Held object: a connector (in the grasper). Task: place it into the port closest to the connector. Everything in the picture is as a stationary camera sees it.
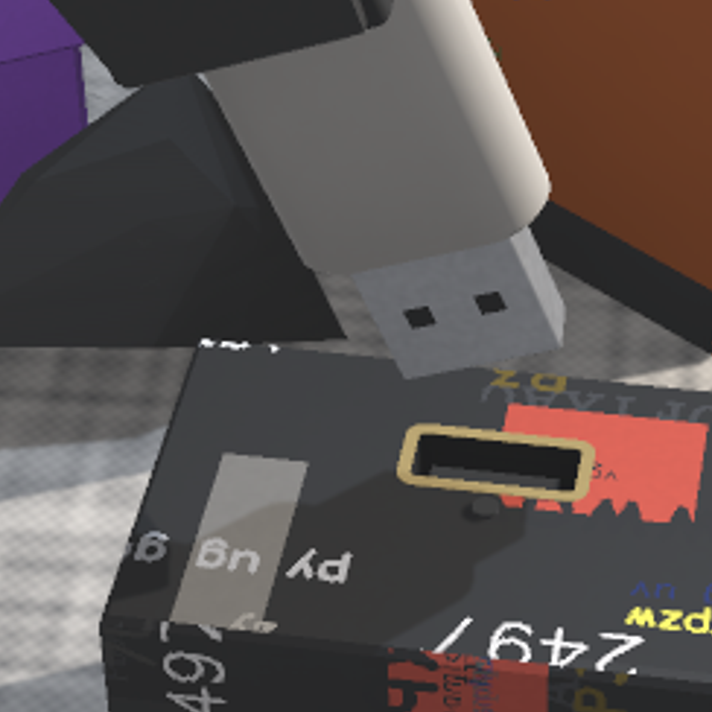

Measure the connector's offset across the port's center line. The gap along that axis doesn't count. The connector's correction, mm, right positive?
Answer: 0.8 mm
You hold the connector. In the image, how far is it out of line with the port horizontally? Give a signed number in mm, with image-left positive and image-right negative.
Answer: +0.8 mm
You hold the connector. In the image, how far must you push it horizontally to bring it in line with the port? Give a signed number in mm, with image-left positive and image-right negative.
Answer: -0.8 mm
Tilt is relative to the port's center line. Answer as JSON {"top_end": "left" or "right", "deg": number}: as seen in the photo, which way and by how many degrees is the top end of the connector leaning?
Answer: {"top_end": "left", "deg": 20}
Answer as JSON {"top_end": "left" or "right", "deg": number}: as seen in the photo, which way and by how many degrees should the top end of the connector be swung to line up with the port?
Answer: {"top_end": "right", "deg": 20}
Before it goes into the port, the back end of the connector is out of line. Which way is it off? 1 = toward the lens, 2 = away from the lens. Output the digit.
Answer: 1
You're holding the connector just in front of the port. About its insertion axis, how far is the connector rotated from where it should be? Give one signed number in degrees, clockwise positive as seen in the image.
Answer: -3°
